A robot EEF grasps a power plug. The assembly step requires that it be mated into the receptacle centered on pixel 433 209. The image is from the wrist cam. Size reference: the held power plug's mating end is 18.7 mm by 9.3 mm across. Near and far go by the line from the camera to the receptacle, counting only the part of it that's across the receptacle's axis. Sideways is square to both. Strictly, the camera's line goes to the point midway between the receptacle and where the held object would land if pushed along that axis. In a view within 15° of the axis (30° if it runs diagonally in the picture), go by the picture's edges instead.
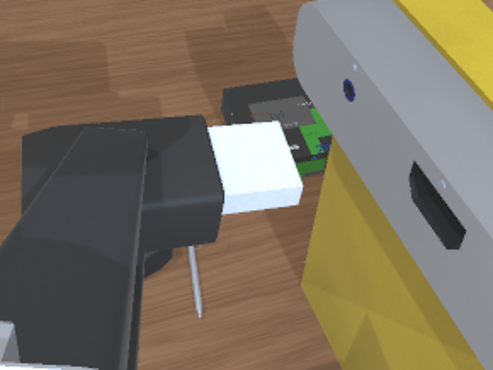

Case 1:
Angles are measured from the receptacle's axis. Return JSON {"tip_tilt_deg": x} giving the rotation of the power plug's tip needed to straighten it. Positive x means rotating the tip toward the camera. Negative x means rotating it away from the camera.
{"tip_tilt_deg": -2}
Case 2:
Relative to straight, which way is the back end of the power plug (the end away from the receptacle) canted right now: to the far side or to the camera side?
Far side
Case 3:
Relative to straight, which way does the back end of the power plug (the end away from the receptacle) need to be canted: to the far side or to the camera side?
Camera side
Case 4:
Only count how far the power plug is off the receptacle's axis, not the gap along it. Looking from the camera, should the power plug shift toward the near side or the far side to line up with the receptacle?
Near side
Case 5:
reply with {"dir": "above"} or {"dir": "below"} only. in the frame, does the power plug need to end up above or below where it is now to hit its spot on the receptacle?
{"dir": "below"}
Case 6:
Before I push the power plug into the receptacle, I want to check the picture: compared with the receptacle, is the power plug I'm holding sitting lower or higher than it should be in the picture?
higher
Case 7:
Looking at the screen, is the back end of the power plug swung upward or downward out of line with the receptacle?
upward
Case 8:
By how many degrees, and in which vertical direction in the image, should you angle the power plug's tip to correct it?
9° up
